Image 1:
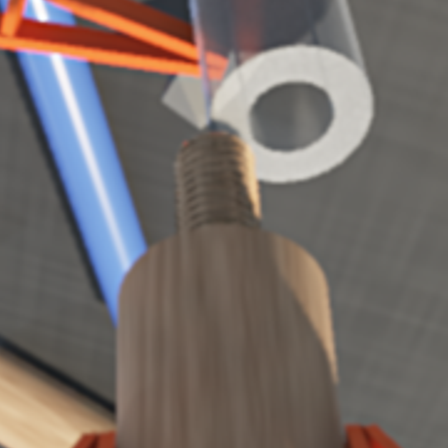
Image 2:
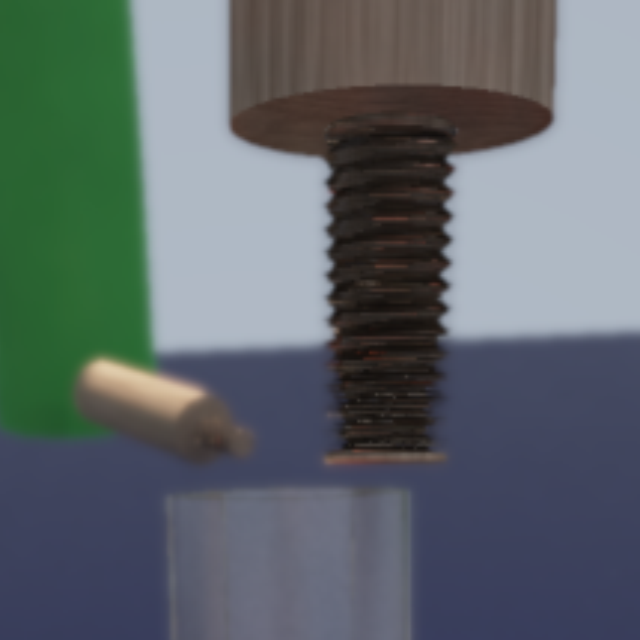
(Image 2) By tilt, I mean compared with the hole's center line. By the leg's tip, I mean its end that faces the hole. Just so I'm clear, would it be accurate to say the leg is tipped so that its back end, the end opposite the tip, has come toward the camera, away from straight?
Yes
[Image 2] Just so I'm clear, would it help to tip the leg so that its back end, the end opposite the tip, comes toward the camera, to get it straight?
No
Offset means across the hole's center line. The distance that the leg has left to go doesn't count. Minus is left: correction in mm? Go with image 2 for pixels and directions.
-8 mm
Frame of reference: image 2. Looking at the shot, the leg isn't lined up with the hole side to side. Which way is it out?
Right
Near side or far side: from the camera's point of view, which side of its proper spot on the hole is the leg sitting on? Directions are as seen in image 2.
Near side
